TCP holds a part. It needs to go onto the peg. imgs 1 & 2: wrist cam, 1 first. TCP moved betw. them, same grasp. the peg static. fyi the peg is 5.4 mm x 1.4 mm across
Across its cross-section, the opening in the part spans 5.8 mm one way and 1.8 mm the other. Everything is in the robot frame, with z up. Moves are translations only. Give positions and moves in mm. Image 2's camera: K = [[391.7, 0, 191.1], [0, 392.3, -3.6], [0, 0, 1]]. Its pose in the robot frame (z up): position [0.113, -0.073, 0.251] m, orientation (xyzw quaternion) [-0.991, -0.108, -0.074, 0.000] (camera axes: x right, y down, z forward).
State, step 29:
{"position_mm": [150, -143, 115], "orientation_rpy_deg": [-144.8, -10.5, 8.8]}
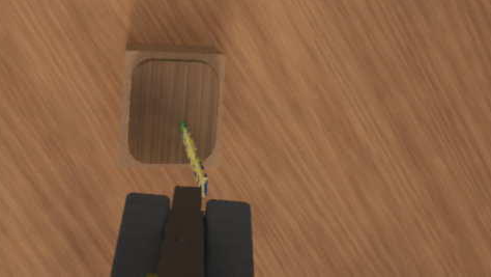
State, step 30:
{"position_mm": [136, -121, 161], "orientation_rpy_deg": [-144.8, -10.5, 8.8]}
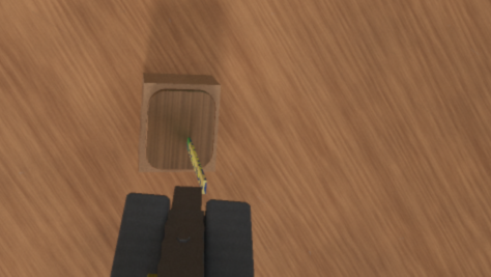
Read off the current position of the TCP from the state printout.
[136, -121, 161]
